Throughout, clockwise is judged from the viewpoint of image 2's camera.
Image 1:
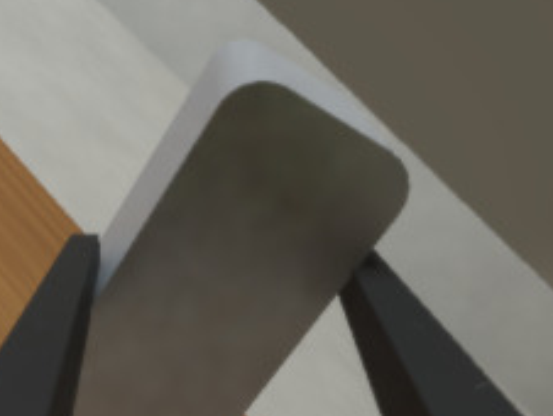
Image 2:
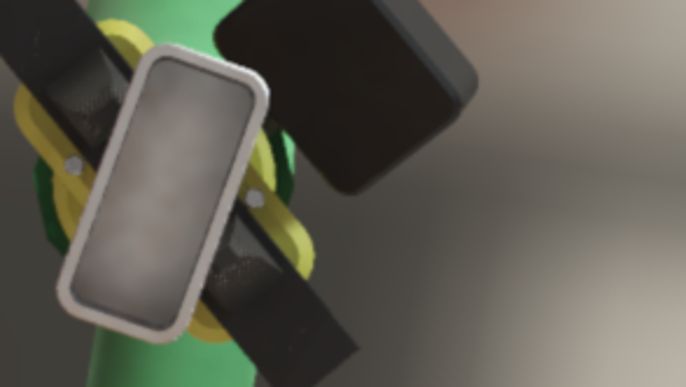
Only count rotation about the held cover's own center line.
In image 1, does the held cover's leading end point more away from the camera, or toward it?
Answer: Away
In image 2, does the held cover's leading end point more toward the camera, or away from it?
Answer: Toward
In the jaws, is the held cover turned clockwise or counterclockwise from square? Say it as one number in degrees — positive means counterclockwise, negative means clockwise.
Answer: 31
